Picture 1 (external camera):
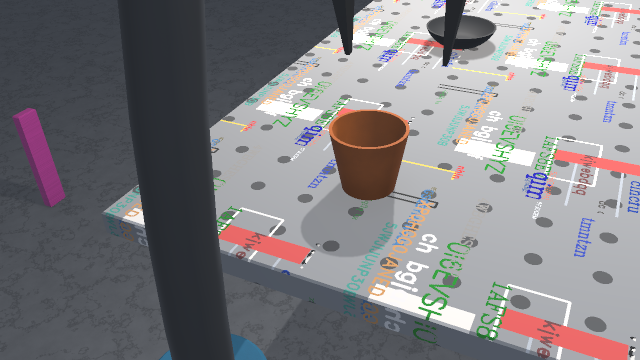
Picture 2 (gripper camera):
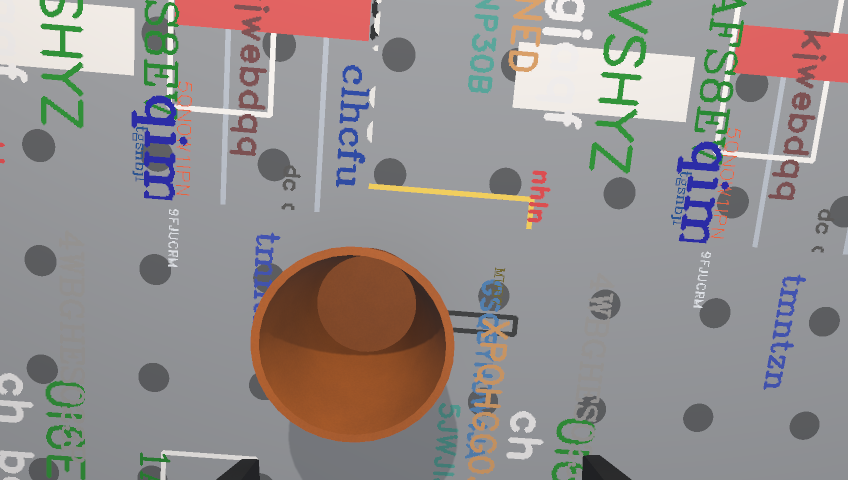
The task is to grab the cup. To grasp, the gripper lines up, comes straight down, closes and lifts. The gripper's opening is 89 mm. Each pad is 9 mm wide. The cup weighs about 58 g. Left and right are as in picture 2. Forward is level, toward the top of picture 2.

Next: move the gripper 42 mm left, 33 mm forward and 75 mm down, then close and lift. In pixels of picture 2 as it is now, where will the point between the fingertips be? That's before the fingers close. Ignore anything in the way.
[313, 290]

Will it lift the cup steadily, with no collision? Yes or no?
No
